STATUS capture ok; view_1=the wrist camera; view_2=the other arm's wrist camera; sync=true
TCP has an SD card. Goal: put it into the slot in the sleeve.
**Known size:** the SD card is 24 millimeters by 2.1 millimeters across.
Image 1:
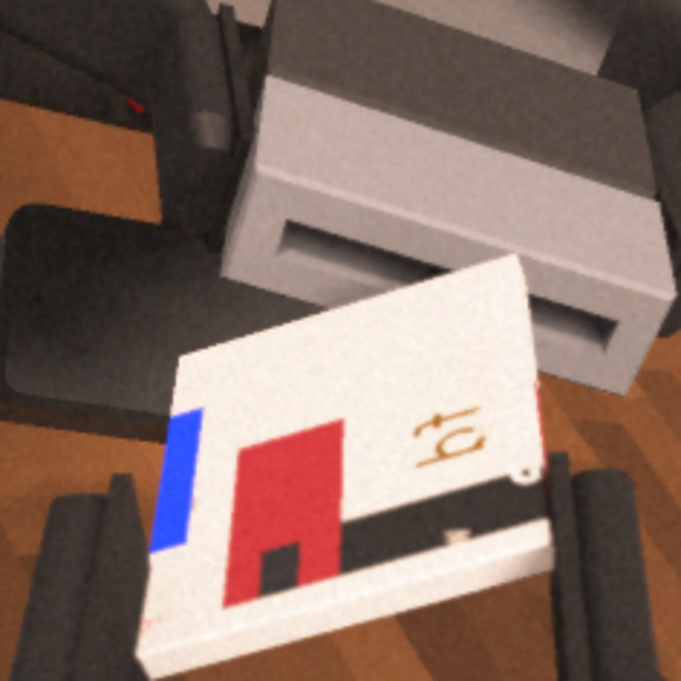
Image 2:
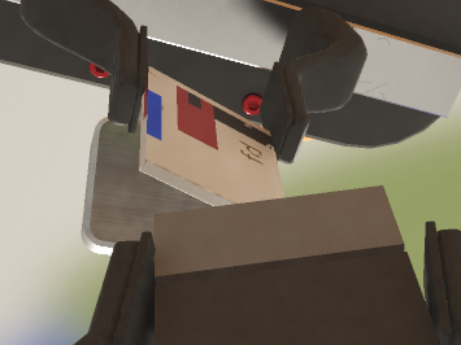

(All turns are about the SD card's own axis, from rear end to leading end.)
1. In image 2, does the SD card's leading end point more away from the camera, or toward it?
Toward
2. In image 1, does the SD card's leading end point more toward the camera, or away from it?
Away
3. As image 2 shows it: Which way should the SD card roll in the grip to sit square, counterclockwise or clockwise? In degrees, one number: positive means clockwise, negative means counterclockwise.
-15
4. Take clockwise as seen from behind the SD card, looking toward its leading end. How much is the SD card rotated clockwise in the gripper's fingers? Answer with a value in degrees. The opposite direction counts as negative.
-15
